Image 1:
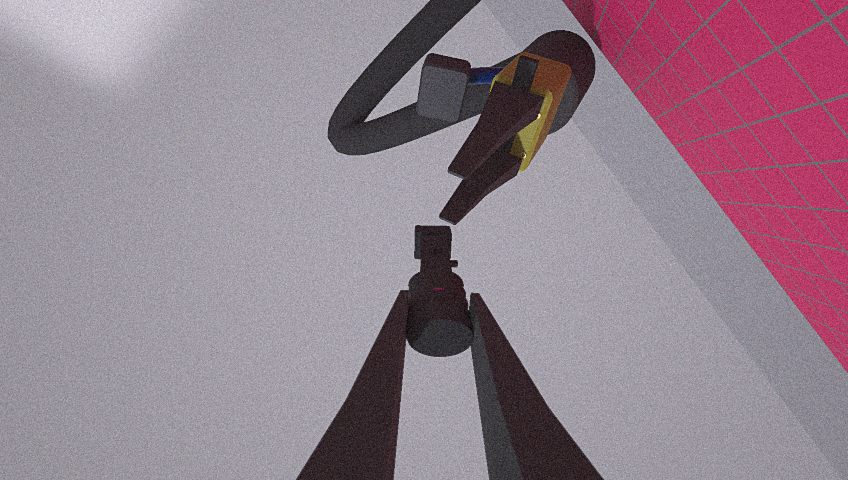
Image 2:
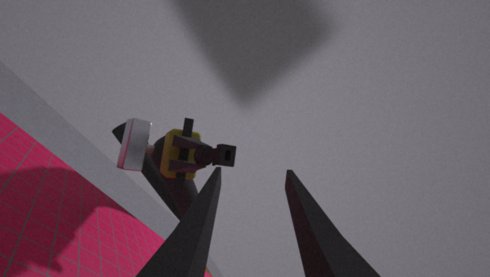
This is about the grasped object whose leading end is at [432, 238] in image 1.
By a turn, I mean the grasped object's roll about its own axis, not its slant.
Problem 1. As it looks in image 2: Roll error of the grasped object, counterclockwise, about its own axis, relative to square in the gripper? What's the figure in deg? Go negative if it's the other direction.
-1

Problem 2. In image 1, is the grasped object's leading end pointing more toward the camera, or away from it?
Away
